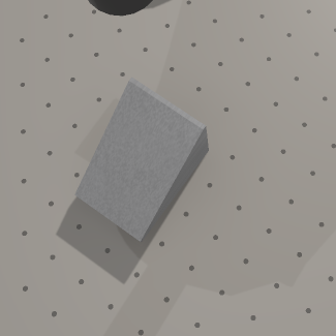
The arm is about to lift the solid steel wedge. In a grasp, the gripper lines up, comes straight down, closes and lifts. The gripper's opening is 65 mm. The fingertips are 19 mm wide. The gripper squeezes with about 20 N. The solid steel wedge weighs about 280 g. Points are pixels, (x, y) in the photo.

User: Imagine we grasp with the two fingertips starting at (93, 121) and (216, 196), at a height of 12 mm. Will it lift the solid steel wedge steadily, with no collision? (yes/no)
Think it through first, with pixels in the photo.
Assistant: Way in: clear.
The fingers overlap it by 16 mm from their tips.
Width at the pads: 37 mm
Once gripped, the pads press on it head-on.
Weight: about 280 g
Center of mass: (149, 153), 1 mm horizontally from the middle of where it's gripped
The pads can hold that.
Answer: yes
